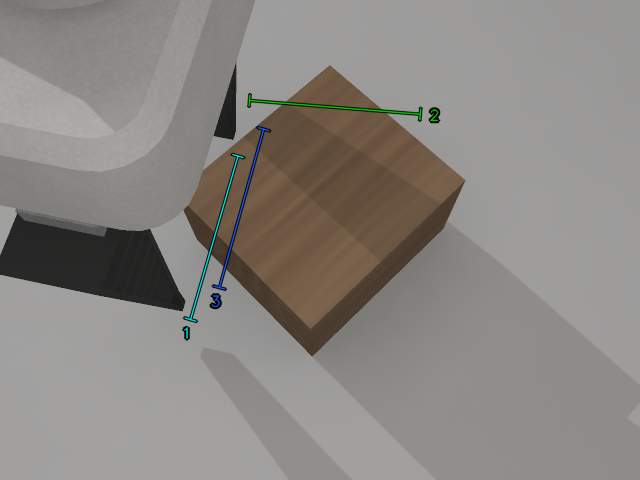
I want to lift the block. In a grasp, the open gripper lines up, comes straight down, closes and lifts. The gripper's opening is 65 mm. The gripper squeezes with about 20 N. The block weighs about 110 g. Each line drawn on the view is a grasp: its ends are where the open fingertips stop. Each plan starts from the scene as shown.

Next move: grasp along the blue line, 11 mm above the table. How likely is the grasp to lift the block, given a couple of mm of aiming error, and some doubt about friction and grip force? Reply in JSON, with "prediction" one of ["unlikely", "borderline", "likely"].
{"prediction": "unlikely"}

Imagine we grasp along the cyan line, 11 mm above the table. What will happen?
It slips out as the fingers close.
